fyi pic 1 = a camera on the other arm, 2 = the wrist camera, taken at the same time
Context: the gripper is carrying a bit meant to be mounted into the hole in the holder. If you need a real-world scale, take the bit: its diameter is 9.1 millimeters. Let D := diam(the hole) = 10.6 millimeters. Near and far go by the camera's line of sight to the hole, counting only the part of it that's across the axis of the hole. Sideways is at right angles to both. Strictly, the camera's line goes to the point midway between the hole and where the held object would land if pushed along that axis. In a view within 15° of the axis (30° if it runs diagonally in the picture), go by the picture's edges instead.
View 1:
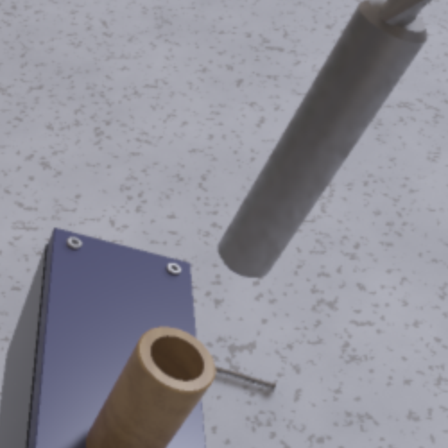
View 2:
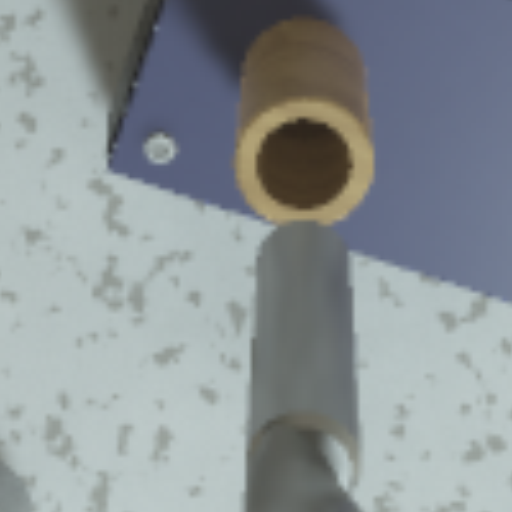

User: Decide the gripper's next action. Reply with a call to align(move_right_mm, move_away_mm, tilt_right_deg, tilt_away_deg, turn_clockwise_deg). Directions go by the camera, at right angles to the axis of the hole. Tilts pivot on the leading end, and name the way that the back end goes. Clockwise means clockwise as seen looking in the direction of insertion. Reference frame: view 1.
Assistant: align(-0.4, -0.4, 0, 0, 0)
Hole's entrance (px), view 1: (177, 357)
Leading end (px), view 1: (241, 260)
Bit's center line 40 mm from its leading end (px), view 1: (392, 21)
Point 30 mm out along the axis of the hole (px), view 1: (253, 236)
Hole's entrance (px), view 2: (303, 164)
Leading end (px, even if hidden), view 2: (303, 259)
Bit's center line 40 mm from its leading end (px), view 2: (303, 464)
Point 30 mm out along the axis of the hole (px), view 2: (303, 275)
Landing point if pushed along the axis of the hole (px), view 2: (303, 169)
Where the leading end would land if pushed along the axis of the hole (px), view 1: (180, 357)
